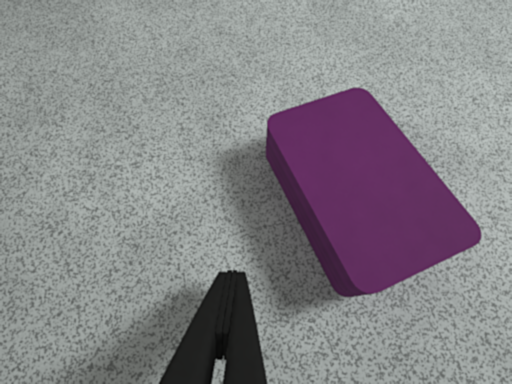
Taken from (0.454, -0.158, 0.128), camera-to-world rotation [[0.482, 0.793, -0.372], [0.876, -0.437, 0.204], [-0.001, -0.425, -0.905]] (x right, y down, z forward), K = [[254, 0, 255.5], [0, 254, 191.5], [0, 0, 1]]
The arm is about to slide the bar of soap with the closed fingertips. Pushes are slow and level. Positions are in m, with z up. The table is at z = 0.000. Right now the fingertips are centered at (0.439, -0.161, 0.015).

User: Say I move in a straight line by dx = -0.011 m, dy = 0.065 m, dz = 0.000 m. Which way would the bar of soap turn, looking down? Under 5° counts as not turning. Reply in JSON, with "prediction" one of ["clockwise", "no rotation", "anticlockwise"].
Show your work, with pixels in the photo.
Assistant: The push goes from (232, 280) to (341, 192).
In the photo, it goes mostly right.
The center of mass is at (352, 184).
The push's line passes through the center of mass.
Pushing right, through the center of mass, slides it with almost no turn.
Answer: {"prediction": "no rotation"}
